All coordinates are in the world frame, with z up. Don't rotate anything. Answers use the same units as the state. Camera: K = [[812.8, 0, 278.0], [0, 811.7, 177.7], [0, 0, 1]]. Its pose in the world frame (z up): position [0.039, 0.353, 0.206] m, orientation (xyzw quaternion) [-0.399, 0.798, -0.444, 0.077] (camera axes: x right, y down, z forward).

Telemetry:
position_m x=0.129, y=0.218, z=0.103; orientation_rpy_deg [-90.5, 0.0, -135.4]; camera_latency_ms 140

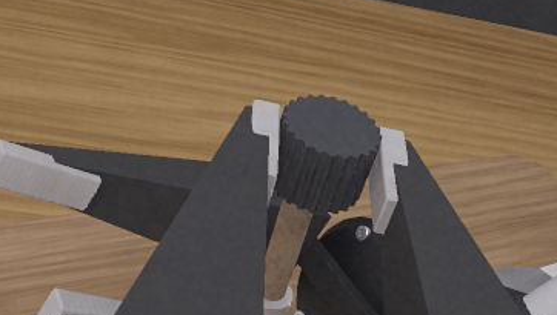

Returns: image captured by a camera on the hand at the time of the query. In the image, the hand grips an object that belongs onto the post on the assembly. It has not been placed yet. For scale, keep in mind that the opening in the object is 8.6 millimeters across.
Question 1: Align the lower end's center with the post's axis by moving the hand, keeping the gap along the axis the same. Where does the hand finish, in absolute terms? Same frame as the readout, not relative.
x=0.133, y=0.215, z=0.103
